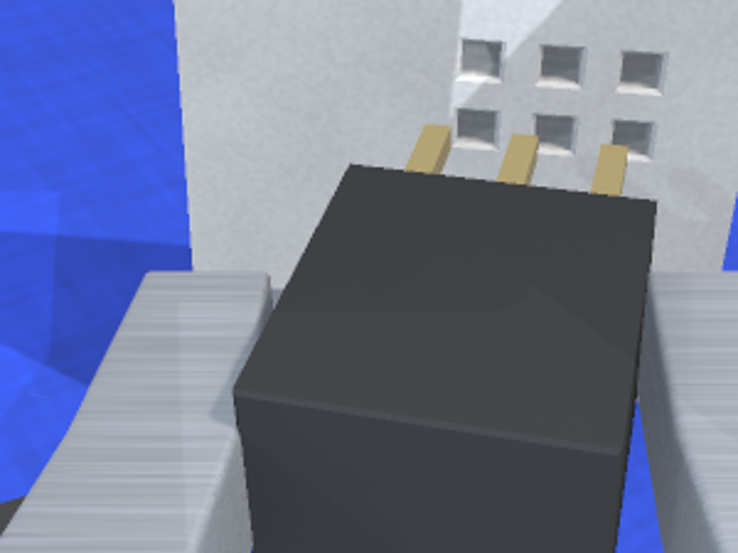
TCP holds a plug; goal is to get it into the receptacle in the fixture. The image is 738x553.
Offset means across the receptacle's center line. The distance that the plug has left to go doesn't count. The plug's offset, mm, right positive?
-3.2 mm
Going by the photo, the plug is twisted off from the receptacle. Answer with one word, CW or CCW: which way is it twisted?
CCW
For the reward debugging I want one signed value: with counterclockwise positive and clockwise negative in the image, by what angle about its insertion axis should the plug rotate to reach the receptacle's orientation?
-3°
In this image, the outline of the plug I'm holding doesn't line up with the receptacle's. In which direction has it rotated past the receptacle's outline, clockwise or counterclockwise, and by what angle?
Counterclockwise, 3°.
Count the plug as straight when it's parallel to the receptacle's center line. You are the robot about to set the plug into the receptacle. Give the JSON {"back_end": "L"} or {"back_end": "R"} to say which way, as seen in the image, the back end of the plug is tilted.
{"back_end": "L"}
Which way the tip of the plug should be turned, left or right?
It should be turned to the left.
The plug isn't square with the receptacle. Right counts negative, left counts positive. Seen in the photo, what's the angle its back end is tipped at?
9°
